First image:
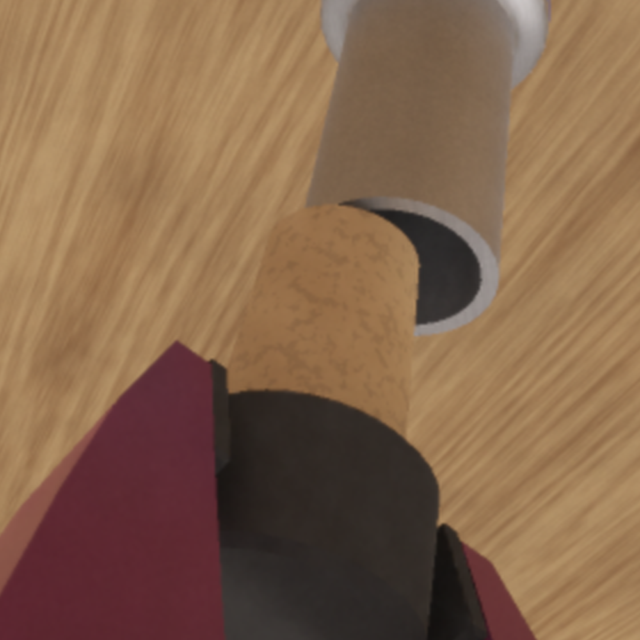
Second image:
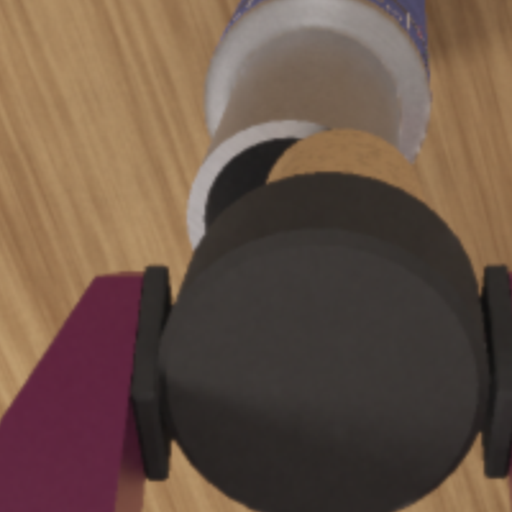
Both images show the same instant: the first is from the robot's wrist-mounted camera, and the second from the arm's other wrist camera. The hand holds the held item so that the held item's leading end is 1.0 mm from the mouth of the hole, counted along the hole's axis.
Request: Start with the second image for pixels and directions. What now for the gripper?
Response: Move the held item 5.3 mm to the left and 3.3 mm further from the camera. Then guide it straight in.
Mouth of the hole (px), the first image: (394, 269)
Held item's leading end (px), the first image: (342, 259)
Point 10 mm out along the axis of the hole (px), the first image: (384, 338)
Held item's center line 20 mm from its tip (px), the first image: (313, 403)
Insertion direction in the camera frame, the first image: [0.21, -0.63, 0.75]
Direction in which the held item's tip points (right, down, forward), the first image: [0.21, -0.63, 0.75]
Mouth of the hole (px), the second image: (292, 222)
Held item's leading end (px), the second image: (343, 205)
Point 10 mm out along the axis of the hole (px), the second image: (285, 255)
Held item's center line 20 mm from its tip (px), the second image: (335, 276)
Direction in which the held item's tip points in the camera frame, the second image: [0.03, -0.39, 0.92]
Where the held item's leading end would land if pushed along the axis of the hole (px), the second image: (343, 202)
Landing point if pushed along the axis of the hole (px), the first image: (343, 252)
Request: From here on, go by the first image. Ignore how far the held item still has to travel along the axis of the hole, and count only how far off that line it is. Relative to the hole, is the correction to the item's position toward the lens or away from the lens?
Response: Away from the lens
